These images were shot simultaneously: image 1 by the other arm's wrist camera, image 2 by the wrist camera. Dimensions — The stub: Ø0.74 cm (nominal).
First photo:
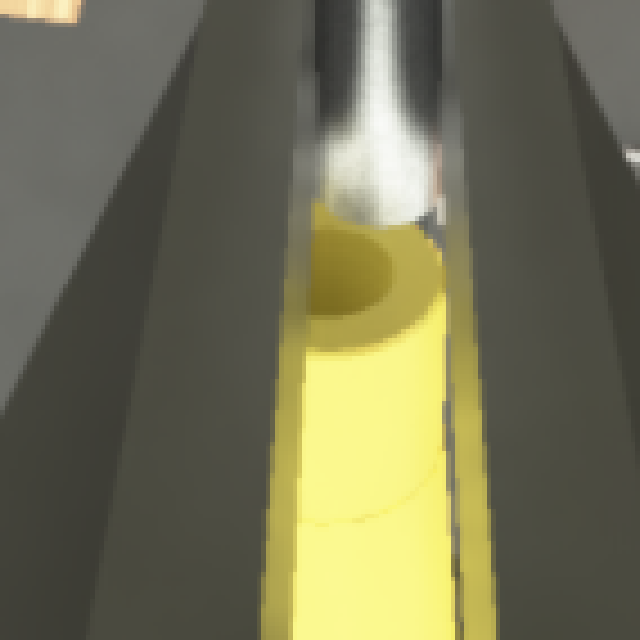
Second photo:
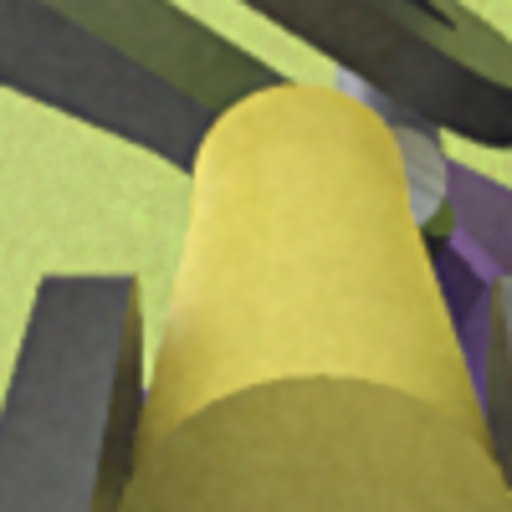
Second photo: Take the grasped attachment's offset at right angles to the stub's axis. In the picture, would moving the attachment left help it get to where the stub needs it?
No
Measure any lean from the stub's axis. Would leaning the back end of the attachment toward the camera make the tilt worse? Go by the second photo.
No
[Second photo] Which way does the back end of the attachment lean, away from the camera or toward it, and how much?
Away from the camera, 2 degrees.
